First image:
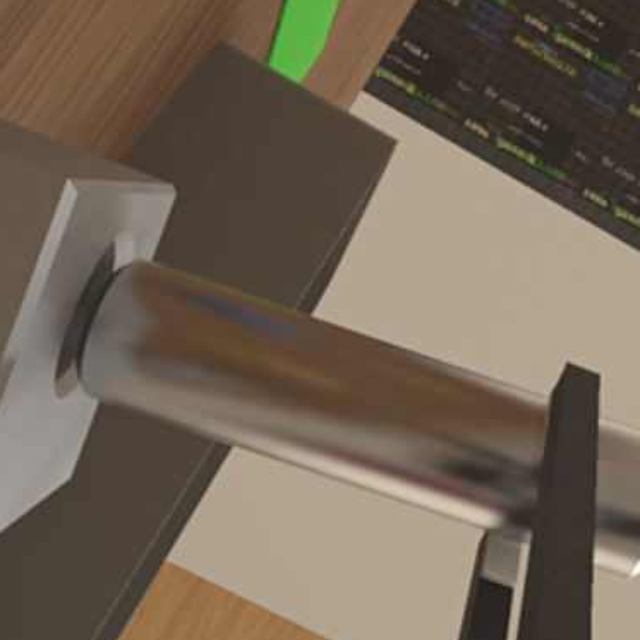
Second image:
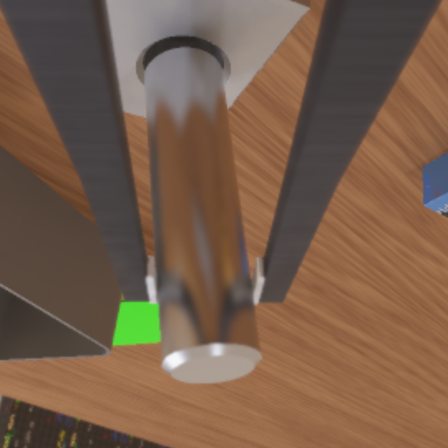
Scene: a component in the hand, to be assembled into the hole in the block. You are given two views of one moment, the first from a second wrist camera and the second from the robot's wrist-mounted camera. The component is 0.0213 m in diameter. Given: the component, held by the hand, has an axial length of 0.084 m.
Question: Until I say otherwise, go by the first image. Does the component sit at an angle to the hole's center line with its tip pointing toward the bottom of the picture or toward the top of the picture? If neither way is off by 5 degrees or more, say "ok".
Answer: ok

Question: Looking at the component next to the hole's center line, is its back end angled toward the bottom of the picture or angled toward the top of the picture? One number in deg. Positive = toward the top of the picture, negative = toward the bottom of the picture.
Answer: 1

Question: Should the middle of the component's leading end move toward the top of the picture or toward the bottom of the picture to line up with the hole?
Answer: up

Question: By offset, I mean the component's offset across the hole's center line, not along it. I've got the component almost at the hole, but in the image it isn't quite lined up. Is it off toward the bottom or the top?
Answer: bottom

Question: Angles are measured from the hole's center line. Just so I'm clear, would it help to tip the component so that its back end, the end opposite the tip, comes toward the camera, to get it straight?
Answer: No

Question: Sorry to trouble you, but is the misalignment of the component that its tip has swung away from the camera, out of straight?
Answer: Yes
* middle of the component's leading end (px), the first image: [107, 324]
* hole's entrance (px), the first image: [95, 314]
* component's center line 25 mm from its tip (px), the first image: [274, 381]
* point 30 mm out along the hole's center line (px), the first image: [296, 387]
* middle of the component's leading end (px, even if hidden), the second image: [182, 73]
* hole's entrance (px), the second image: [183, 70]
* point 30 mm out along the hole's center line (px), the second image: [182, 165]
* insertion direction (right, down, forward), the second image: [0.00, -0.93, 0.36]
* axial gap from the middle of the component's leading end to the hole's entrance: 2 mm
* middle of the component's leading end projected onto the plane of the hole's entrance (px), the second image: [183, 67]
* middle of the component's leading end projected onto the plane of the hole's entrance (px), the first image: [92, 318]
